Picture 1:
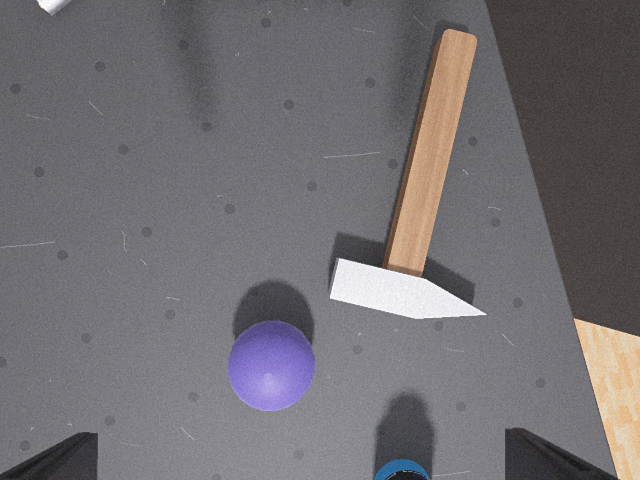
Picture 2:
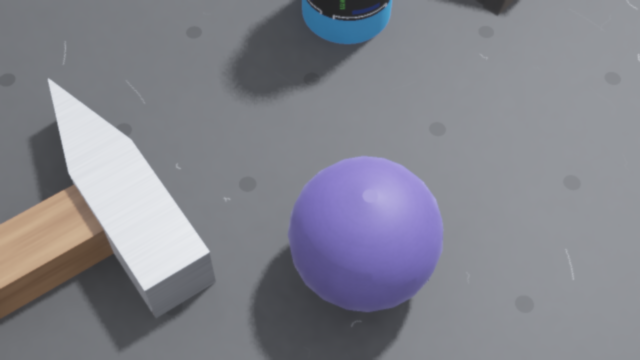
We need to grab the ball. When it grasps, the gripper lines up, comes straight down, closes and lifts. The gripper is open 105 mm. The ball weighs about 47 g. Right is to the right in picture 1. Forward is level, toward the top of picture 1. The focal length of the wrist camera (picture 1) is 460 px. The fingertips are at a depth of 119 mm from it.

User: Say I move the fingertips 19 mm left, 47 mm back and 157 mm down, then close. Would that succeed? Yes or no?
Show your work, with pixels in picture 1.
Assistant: Open fingertips: (183, 417) and (359, 416)
Their height above the table: 34 mm
Way in: clear.
The fingers overlap it by 9 mm from their tips.
They meet a corner or a slope.
That's too steep for friction to hold.
Answer: No

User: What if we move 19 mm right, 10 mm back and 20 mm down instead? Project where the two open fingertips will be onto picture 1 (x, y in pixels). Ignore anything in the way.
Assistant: (193, 466) and (537, 462)

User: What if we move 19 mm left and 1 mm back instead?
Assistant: (23, 471) and (433, 466)

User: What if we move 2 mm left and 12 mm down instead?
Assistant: (109, 446) and (478, 442)

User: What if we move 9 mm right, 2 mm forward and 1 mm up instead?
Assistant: (133, 459) and (540, 454)
